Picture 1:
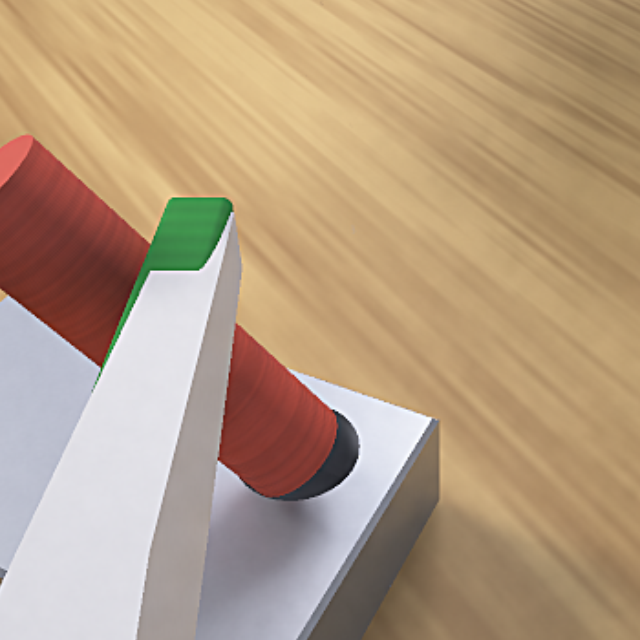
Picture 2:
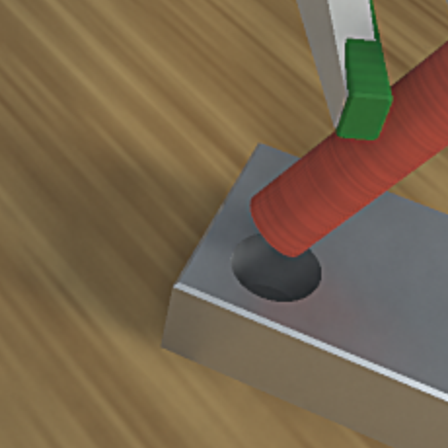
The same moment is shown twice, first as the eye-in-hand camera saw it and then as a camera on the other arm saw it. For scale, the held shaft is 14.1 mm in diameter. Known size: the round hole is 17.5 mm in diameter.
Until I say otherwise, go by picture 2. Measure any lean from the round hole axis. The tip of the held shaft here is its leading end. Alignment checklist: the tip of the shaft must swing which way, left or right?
right
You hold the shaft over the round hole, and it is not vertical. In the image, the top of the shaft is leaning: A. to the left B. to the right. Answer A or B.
B
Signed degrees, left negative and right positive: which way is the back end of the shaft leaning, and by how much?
+32°
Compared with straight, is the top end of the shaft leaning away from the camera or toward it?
Away
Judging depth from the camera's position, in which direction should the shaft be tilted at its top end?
Toward the camera's position
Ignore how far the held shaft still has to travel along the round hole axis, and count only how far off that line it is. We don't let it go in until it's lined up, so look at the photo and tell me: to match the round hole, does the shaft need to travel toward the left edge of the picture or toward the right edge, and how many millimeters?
Toward the right edge, 2.2 mm
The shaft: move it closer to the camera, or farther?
Closer
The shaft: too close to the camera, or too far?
Too far
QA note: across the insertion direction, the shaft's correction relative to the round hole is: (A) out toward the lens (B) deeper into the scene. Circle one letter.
A
